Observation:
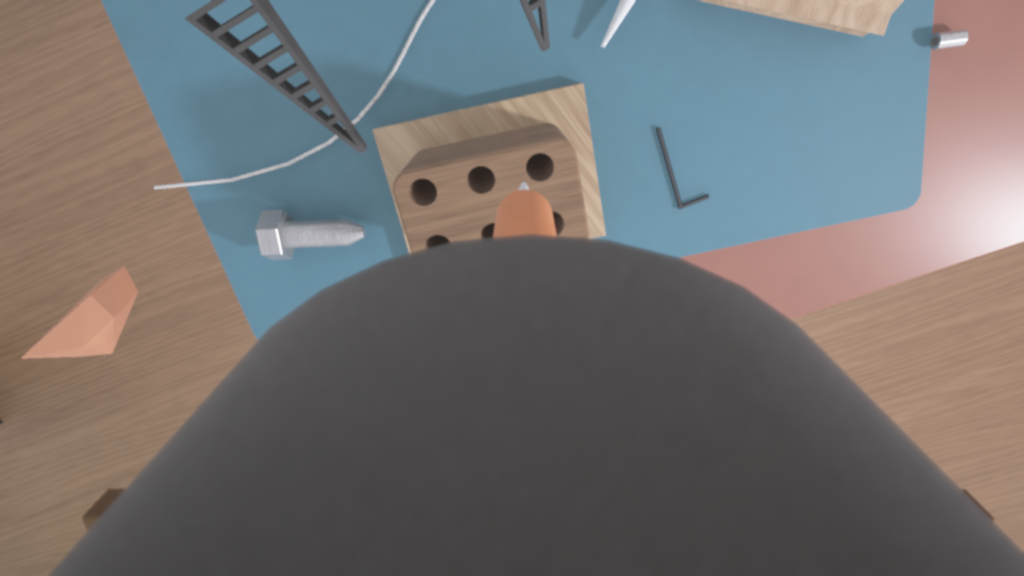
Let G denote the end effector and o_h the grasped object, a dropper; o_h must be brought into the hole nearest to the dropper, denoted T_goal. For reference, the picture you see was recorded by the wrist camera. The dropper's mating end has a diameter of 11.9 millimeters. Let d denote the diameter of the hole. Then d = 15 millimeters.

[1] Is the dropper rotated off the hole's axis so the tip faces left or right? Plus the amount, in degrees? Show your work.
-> Tip at (523, 184)
50 mm back along its center line: (524, 215)
If it were straight, that would be at (529, 214)
The difference has a component of 4.9 px left
At about 2.69 px/mm, that's 4.9 / 2.69 = 1.8 mm
Its rear end leans asin(1.8 / 50) = 2° that way, so its tip points right
Final answer: Right, 2°
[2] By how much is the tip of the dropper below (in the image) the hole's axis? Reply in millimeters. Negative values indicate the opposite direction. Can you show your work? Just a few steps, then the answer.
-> Tip at (523, 184), hole at (540, 167)
Gap along the axis ≈ 42.8 mm
Pushed straight in, it lands at (520, 167)
Its miss has a component of 0.5 px up in the image
Scale that way ≈ 1.91 px/mm
Offset = 0.5 / 1.91 = 0.3 mm
Final answer: -0.3
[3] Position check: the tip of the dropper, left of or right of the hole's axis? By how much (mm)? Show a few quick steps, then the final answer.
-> Tip at (523, 184), hole at (540, 167)
Gap along the axis ≈ 42.8 mm
Pushed straight in, it lands at (520, 167)
Its miss has a component of 19.7 px left
Scale that way ≈ 1.9 px/mm
Offset = 19.7 / 1.9 = 10.4 mm
Final answer: Left, 10.4 mm
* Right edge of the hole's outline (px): (554, 167)
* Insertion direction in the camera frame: [-0.02, -0.39, 0.92]
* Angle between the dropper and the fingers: 0°
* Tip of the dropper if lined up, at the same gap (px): (546, 185)
